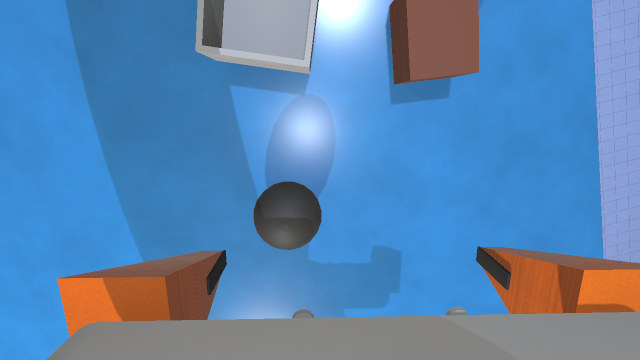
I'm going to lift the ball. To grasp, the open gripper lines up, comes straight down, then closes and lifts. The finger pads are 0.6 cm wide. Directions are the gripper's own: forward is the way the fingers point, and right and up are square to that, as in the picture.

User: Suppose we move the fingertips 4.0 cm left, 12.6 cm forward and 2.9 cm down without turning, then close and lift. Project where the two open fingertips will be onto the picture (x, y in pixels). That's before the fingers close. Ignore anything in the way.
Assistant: (219, 216) and (341, 215)

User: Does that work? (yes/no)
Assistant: yes

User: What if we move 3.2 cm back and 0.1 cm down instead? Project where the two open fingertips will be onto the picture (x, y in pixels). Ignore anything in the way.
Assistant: (196, 313) and (532, 307)

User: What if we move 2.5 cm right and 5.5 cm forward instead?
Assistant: (299, 209) and (471, 207)
